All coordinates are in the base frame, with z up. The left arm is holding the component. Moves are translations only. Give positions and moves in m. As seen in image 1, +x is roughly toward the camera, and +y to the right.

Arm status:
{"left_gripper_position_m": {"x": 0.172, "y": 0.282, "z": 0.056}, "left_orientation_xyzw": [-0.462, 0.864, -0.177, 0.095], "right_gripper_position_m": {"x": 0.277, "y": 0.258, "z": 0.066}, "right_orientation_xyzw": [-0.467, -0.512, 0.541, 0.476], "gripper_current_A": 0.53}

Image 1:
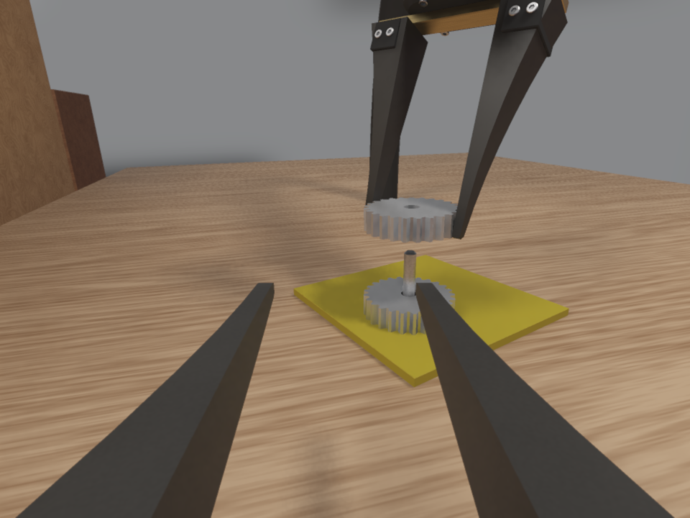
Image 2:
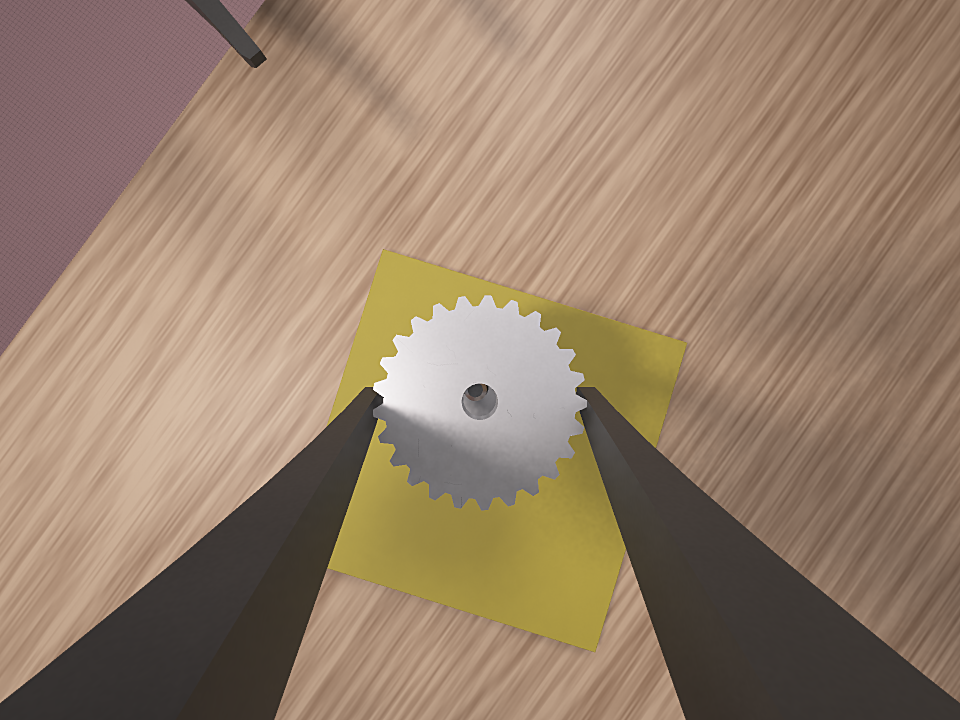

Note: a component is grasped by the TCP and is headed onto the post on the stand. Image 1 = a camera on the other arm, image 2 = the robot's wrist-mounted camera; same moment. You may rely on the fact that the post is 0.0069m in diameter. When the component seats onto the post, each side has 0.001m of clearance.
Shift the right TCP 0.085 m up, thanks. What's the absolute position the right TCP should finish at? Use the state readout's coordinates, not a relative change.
{"x": 0.277, "y": 0.258, "z": 0.151}

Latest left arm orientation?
[-0.462, 0.864, -0.177, 0.095]
